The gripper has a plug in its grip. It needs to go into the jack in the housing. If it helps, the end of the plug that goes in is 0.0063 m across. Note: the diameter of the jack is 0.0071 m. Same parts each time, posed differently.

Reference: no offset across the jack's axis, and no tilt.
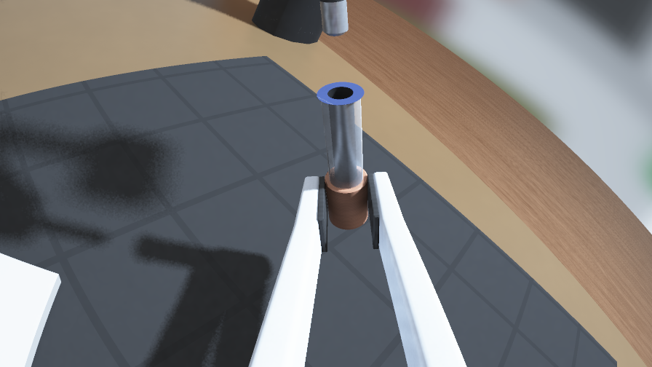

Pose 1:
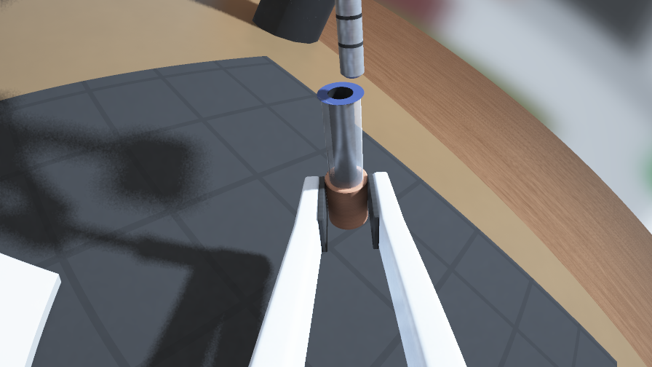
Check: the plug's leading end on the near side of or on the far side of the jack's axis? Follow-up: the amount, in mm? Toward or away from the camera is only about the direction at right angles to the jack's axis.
far side, 0.7 mm

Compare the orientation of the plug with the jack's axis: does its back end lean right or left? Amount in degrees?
0.0°

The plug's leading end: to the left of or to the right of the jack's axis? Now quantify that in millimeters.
right, 3.5 mm
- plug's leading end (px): (352, 74)
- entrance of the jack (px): (340, 93)

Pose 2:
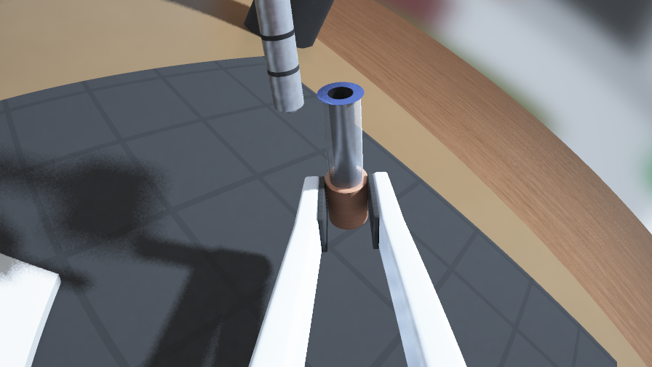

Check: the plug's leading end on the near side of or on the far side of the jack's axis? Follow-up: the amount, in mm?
near side, 21.1 mm

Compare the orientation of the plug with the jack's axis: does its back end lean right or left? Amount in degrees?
0.0°

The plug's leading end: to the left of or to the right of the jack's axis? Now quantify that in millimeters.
left, 12.4 mm
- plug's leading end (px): (289, 107)
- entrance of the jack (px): (340, 93)

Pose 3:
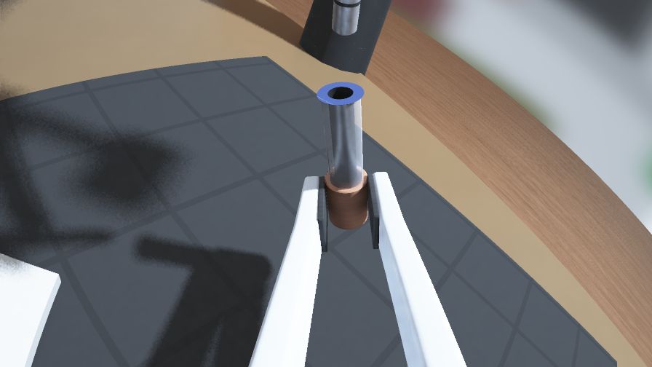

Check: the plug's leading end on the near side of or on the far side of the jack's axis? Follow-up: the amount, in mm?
far side, 2.0 mm

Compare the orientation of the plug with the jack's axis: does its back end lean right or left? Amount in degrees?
right, 7.8°

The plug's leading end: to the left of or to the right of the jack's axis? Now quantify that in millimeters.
right, 2.1 mm
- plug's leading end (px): (344, 30)
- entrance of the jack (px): (340, 93)

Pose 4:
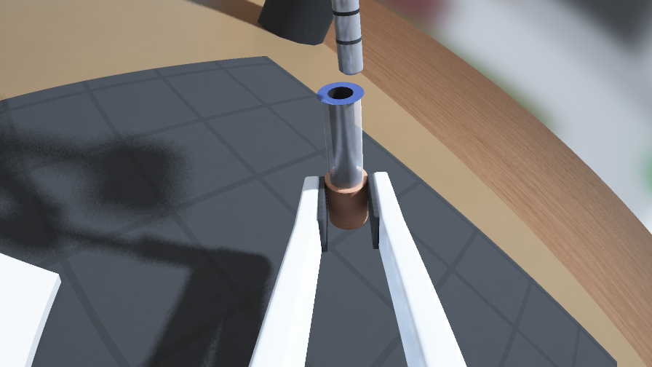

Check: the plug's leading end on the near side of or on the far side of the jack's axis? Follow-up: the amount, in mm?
near side, 0.7 mm

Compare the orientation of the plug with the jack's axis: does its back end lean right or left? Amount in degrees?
left, 1.3°

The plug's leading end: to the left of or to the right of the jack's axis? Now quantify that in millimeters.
right, 3.3 mm
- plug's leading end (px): (351, 71)
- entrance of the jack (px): (340, 93)

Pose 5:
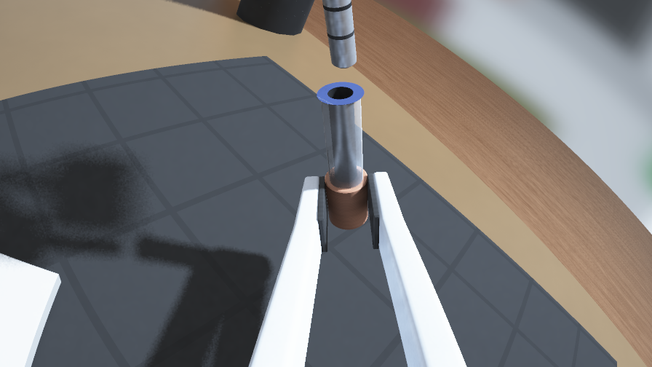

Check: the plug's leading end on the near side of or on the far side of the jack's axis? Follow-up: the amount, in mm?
near side, 2.9 mm

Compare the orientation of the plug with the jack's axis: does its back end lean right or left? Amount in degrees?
left, 2.3°

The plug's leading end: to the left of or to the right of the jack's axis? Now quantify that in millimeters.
right, 1.6 mm
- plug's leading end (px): (344, 63)
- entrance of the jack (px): (340, 93)
